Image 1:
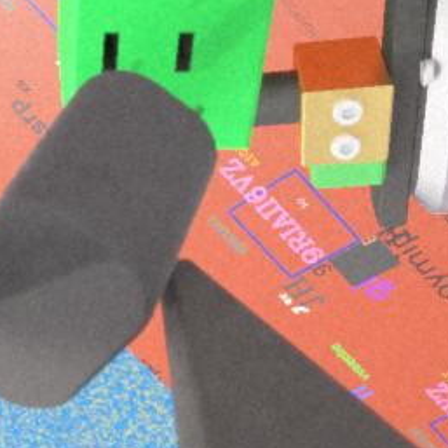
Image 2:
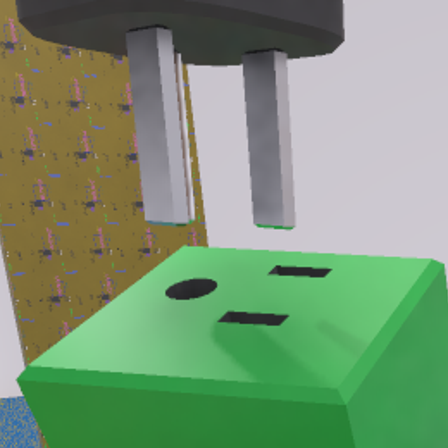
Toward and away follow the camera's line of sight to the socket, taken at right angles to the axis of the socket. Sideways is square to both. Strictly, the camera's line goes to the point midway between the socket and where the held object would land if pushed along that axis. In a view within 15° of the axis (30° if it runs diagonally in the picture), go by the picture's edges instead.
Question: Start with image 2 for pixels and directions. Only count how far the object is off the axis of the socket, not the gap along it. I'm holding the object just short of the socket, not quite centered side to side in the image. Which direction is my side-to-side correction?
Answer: Rightward.
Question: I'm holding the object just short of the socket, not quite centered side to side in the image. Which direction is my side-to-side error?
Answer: Leftward.
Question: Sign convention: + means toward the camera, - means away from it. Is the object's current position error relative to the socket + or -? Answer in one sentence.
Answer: The error is -.
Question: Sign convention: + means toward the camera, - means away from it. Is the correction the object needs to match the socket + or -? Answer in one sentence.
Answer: The correction is +.
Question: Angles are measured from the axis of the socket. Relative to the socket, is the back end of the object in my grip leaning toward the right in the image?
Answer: Yes
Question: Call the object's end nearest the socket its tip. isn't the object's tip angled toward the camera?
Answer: yes
